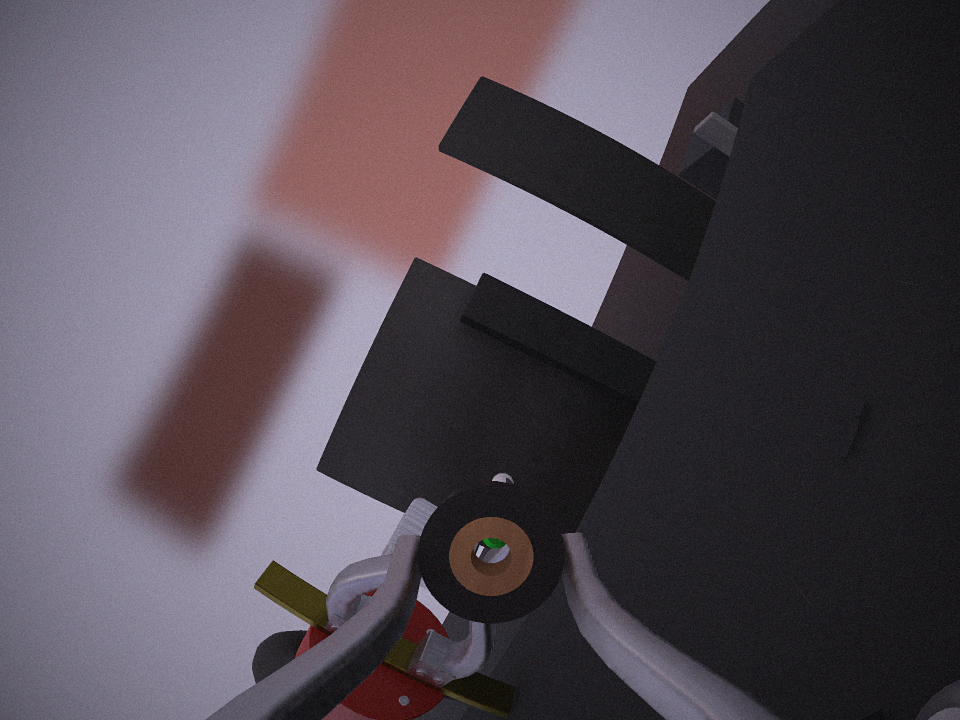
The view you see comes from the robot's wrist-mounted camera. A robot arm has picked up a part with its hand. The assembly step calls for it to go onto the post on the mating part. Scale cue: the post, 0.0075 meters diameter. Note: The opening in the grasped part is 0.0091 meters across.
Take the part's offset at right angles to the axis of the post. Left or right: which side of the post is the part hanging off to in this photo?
left
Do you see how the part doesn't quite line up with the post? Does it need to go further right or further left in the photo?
It needs to go further right.
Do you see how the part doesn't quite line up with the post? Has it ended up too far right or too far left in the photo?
It's ended up too far left.
